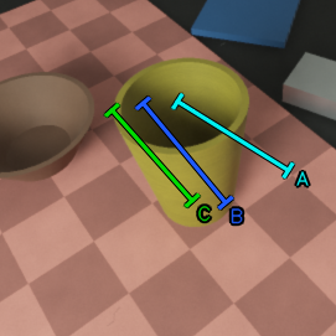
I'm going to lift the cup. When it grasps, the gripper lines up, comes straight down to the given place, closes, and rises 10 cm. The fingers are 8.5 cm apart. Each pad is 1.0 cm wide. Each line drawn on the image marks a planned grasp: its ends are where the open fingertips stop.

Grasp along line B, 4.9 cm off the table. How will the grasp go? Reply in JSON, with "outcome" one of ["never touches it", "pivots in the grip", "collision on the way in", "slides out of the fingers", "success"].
{"outcome": "success"}
